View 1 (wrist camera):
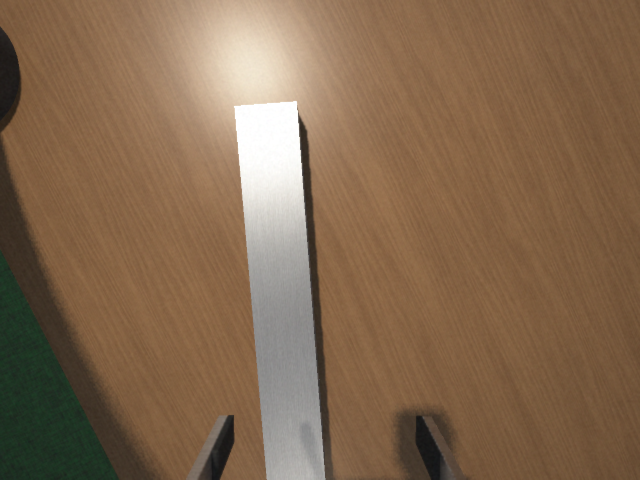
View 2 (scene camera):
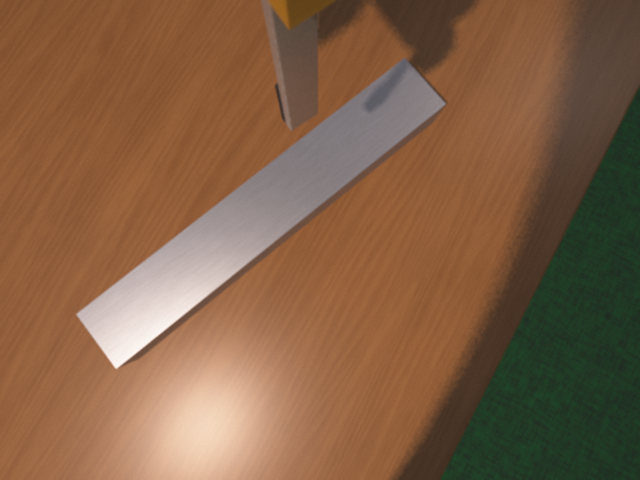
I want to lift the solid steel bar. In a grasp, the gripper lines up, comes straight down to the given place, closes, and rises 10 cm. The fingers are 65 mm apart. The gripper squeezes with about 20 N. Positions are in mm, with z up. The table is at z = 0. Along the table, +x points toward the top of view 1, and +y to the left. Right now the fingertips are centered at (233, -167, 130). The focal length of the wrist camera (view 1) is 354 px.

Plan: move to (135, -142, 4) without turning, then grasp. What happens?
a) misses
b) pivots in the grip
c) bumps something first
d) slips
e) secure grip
b

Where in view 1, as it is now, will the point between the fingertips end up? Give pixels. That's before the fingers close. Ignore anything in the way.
(289, 456)

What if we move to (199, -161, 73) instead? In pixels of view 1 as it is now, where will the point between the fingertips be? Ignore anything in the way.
(312, 426)

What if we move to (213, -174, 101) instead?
(341, 434)

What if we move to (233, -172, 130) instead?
(338, 428)

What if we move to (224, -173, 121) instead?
(340, 437)

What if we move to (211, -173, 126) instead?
(341, 477)

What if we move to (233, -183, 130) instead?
(369, 428)

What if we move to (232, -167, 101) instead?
(324, 390)

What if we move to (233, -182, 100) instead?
(359, 388)
